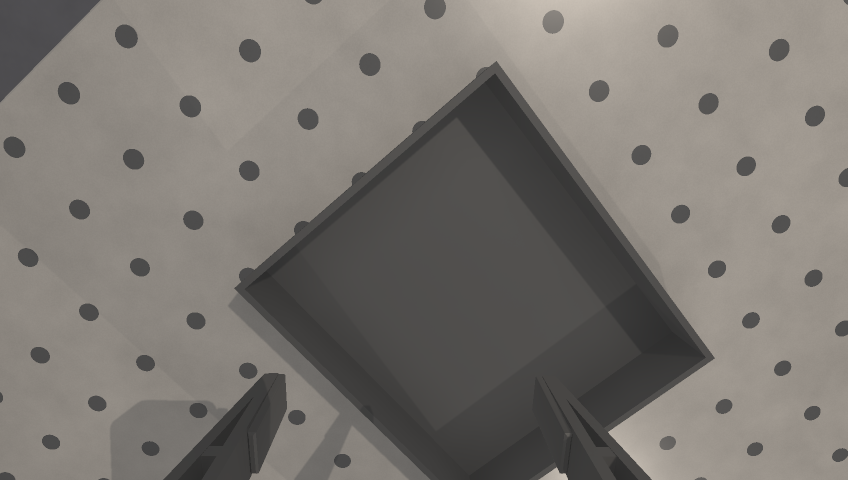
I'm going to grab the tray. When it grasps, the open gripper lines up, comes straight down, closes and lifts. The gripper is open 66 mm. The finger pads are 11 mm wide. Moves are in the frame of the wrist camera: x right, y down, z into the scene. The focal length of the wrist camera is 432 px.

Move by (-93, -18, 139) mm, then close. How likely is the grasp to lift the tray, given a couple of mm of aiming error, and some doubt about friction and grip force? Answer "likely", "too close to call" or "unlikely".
likely

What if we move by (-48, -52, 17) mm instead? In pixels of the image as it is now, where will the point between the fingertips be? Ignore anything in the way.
(256, 201)

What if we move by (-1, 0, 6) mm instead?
(409, 383)
